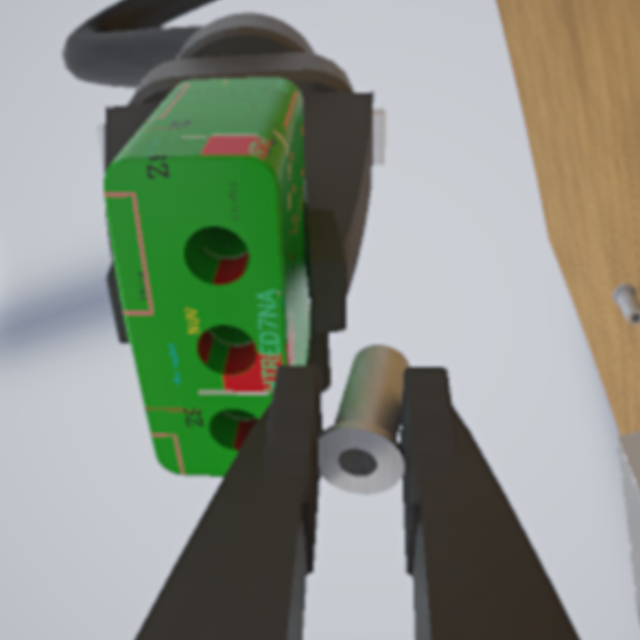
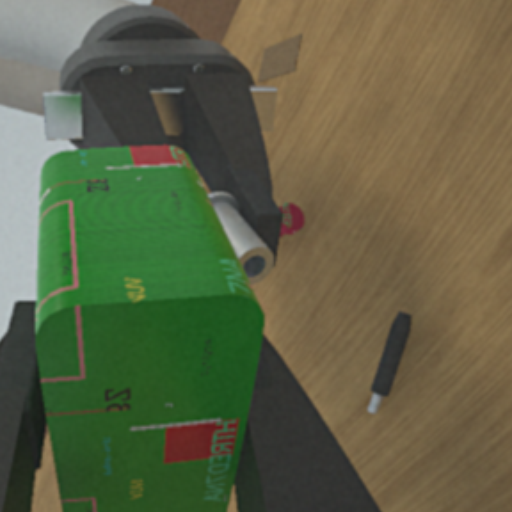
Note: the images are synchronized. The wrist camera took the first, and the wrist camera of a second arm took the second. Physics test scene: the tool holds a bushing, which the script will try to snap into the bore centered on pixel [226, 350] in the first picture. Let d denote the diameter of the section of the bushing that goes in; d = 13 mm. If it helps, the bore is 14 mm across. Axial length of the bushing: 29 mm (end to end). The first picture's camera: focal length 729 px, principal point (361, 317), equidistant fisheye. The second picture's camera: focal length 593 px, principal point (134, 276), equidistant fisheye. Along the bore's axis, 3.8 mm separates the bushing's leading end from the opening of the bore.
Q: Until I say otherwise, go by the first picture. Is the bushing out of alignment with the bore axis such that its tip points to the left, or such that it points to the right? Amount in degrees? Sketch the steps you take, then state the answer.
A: Tip at (381, 368)
20 mm back along its center line: (365, 429)
If it were straight, that would be at (383, 429)
The difference has a component of 16.7 px to the left
At about 5.06 px/mm, that's 16.7 / 5.06 = 3.3 mm
Its tail end leans asin(3.3 / 20) = 9° that way, so its tip points to the right
So: Right, 9°
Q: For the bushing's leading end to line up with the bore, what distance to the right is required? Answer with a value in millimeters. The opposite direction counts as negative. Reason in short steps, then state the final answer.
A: Tip at (381, 368), bore at (226, 350)
Gap along the axis ≈ 3.8 mm
Pushed straight in, it lands at (380, 358)
Its miss has a component of 154.7 px to the right
Scale that way ≈ 4.5 px/mm
Offset = 154.7 / 4.5 = 34.4 mm
So: -34.4
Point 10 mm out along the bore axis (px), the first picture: (219, 378)
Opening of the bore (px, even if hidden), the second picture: (135, 287)
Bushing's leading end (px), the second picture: (254, 266)
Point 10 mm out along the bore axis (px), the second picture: (131, 266)
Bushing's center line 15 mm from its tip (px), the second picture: (232, 239)
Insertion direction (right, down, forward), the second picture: [0.12, 0.57, -0.81]
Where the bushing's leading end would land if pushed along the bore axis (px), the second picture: (257, 274)
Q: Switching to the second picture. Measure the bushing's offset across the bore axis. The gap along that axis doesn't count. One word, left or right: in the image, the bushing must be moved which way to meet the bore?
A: left
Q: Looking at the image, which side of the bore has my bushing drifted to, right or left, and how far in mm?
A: Right, 33.0 mm
